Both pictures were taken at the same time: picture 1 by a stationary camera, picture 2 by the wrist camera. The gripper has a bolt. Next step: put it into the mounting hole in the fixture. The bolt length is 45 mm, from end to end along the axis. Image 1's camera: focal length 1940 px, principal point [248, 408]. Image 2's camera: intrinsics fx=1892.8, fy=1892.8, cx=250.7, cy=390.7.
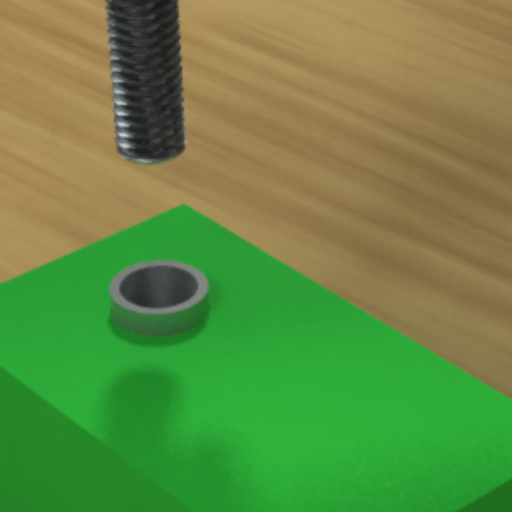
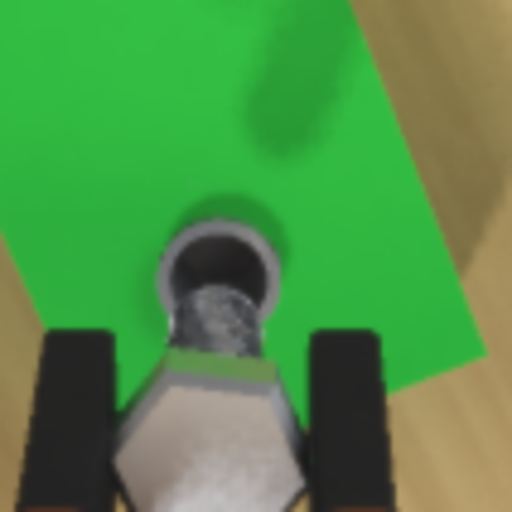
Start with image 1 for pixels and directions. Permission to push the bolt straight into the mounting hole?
Yes. It's lined up and straight, so guide it straight in.
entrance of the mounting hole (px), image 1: [158, 286]
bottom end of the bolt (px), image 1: [151, 148]
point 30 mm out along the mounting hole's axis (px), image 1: [148, 101]
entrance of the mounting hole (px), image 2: [219, 281]
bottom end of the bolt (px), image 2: [215, 330]
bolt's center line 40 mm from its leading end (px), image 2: [209, 451]
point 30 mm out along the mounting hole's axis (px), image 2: [214, 347]
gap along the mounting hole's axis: 23 mm
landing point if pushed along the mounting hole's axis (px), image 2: [218, 282]
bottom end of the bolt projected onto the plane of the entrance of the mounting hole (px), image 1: [158, 286]
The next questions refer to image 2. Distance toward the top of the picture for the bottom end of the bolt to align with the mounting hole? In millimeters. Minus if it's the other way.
0
